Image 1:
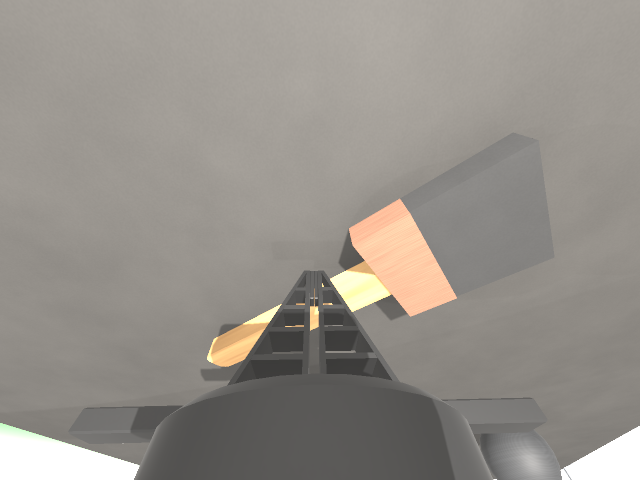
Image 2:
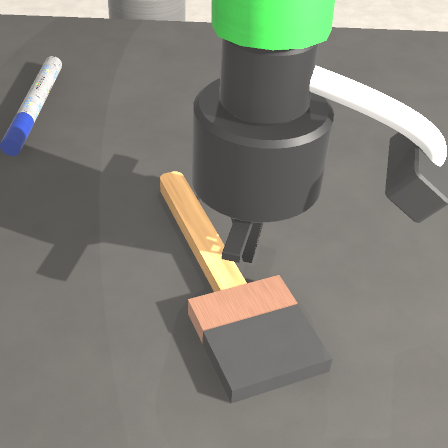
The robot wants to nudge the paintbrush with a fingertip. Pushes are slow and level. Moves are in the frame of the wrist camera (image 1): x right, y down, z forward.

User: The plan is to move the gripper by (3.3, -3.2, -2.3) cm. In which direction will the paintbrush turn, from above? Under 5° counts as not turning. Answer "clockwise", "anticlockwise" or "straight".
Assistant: clockwise
